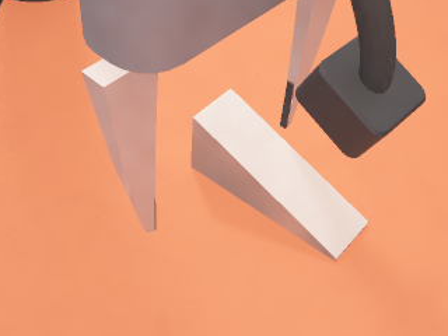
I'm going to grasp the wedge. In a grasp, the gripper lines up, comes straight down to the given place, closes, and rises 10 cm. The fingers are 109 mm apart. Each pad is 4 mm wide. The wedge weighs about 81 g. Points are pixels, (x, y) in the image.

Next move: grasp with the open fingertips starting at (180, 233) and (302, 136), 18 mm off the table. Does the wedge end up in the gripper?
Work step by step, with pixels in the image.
Way in: clear.
The fingers overlap it by 11 mm from their tips.
Width at the pads: 34 mm
Once gripped, the pads press on it head-on.
Weight: about 81 g
Center of mass: (258, 166), 4 mm horizontally from the middle of where it's gripped
The pads can hold that.
Answer: Yes.
